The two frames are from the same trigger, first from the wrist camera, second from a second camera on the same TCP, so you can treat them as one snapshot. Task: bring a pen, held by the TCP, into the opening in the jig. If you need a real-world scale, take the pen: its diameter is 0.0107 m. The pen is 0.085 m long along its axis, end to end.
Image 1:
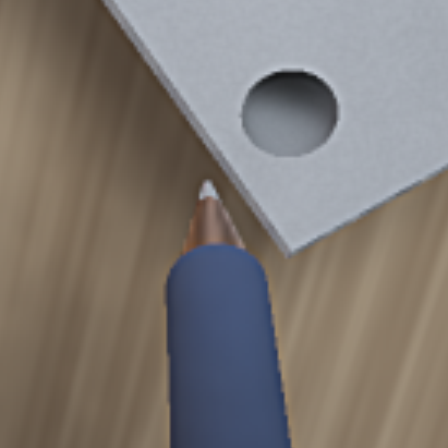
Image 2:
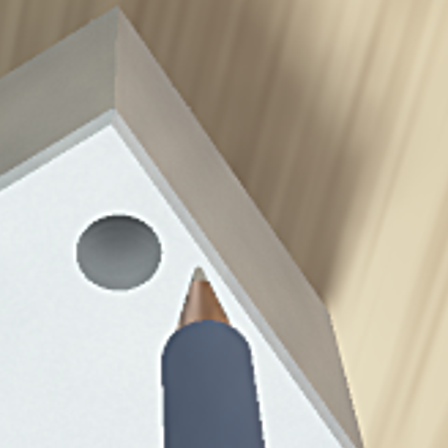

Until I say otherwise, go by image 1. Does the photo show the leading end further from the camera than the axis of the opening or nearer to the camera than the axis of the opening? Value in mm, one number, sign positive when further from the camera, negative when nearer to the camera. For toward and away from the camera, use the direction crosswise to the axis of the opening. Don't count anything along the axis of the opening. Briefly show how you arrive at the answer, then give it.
Image 1: leading end at (207,185), opening at (289,114)
Image 2: leading end at (198,269), opening at (118,253)
Let g be the gap along the axis, d the offset away from image 1's camera, and s the offset to the right in image 1
s ≈ -11.0 mm
In image 1 it looks 6.2 mm out along the axis: 0.45 g + 0.89 d + 0.06 s = 6.2
In image 2 it looks 2.0 mm out along the axis: 0.47 g - 0.87 d + 0.16 s = 2.0
Solving: g = 11.5 mm, d = 1.9 mm
Answer: +1.9
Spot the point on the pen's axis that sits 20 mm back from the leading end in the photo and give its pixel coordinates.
(215,278)
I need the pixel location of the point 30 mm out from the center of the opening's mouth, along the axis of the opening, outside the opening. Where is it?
(316,240)
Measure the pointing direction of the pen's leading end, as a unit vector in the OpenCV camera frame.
[-0.03, -0.36, 0.93]
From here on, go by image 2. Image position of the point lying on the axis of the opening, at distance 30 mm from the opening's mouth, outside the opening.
(116,370)
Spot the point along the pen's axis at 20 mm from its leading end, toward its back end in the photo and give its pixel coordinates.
(205,351)
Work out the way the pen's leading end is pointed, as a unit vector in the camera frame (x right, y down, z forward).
[-0.03, -0.36, 0.93]
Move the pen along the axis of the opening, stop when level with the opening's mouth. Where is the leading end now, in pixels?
(194,230)
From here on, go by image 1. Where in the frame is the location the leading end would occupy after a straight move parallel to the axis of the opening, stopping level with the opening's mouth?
(203,140)
